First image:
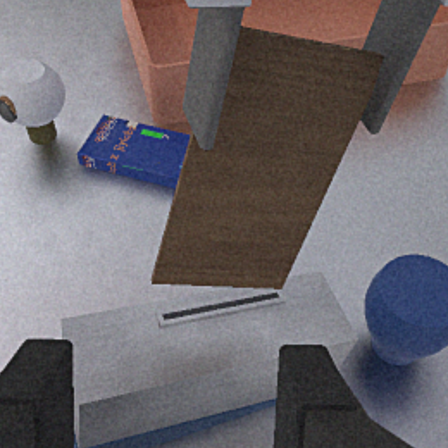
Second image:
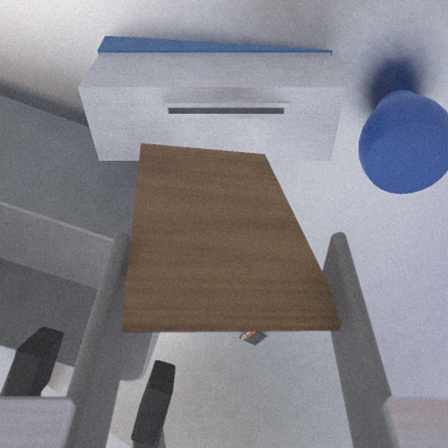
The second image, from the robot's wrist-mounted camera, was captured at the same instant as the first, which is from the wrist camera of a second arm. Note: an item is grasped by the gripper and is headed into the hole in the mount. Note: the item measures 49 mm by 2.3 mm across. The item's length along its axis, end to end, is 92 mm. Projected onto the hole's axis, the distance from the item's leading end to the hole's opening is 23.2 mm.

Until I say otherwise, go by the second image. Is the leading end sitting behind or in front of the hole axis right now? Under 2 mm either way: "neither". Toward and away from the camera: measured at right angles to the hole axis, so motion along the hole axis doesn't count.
behind
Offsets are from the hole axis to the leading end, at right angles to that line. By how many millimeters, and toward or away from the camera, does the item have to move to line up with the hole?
6 mm toward the camera.
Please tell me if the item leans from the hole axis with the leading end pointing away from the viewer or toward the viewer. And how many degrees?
away, 8°
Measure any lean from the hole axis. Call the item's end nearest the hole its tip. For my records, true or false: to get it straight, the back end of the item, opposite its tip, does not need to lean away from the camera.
False
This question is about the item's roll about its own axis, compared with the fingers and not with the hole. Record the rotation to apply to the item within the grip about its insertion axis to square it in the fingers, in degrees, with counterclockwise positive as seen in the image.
+9°
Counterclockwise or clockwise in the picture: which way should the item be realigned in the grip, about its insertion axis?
counterclockwise
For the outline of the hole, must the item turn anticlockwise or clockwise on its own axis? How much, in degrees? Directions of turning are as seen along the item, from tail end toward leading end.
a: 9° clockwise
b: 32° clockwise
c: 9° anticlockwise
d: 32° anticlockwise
c
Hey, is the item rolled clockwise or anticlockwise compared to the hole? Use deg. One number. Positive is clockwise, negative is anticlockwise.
+9
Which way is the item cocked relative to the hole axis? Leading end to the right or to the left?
left
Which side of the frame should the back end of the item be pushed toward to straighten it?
Left
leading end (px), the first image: (218, 284)
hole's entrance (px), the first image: (223, 305)
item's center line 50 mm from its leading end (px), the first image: (261, 169)
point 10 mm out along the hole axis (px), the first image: (228, 290)
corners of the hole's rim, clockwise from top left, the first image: (162, 314), (277, 291), (280, 297), (164, 319)
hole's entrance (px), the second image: (226, 111)
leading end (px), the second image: (204, 151)
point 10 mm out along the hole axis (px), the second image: (225, 122)
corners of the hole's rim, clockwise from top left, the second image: (167, 107), (284, 107), (283, 114), (168, 114)
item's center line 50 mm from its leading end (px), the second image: (218, 220)
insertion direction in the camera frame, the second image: [0.00, -0.73, 0.68]
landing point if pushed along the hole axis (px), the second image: (207, 122)
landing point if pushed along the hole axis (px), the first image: (207, 320)
